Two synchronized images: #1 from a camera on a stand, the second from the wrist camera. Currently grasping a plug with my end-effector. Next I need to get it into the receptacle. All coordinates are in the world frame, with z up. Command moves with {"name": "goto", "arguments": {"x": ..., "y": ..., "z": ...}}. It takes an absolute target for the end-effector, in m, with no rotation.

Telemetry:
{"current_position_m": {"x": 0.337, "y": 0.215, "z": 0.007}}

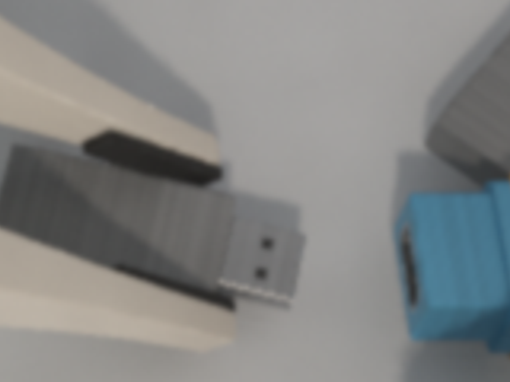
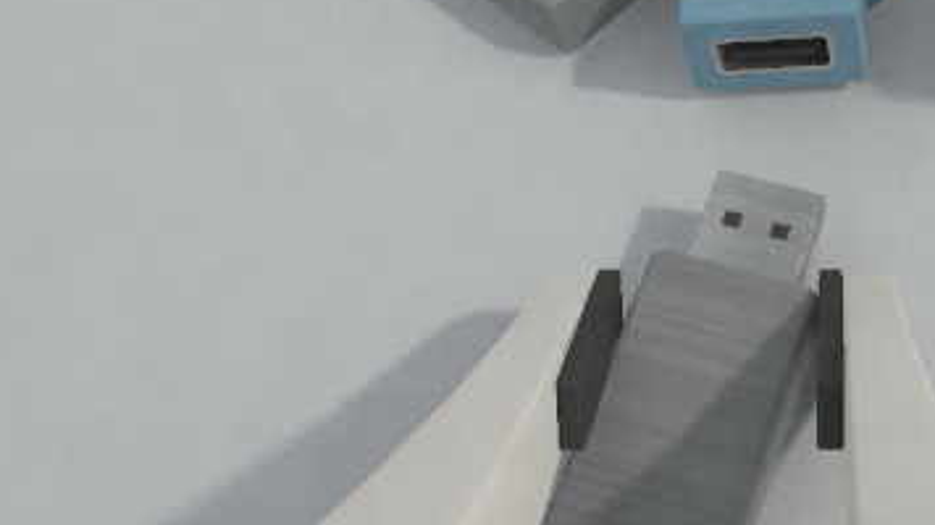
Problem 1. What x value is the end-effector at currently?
0.337 m
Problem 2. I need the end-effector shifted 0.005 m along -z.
{"name": "goto", "arguments": {"x": 0.337, "y": 0.215, "z": 0.002}}
